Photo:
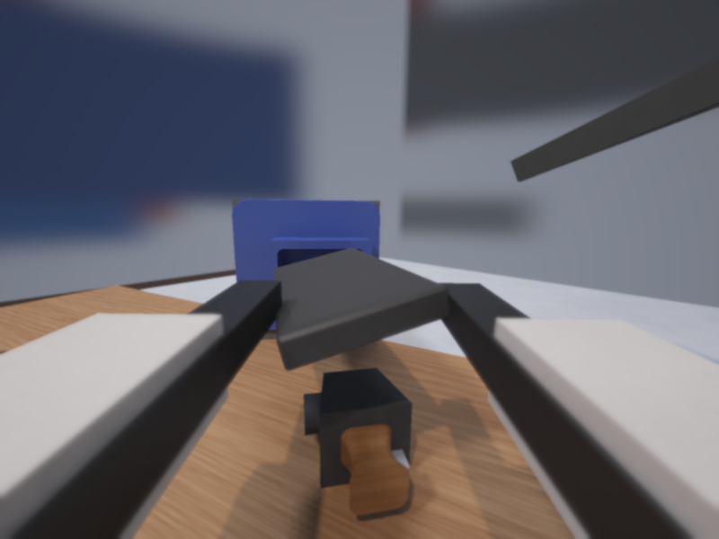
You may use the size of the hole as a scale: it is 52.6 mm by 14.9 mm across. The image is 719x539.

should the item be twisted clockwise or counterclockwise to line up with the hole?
clockwise
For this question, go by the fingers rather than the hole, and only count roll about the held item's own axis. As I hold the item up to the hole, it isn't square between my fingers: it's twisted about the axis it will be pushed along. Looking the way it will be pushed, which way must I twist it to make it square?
Clockwise
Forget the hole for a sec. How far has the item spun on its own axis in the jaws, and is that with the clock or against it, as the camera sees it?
13.8 degrees against the clock
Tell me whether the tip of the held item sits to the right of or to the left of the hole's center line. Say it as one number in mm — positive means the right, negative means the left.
-2.4
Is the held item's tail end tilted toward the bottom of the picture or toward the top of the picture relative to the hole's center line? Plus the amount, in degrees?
1.3° up
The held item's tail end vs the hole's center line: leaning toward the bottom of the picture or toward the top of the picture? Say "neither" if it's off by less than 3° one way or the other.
neither
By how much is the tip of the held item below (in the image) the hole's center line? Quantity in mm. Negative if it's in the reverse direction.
0.4
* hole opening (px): (321, 260)
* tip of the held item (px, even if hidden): (316, 265)
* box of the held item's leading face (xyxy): [275, 249, 355, 282]
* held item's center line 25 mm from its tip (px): (323, 273)
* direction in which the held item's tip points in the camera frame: [-0.26, -0.17, 0.95]
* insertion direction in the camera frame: [-0.10, -0.19, 0.98]
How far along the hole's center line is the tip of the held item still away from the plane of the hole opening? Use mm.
Unclear from nearly end-on: roughly 5 to 25 mm. A side view would help.
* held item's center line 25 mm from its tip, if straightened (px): (314, 274)
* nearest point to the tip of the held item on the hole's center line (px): (320, 264)
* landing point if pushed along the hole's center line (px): (317, 261)
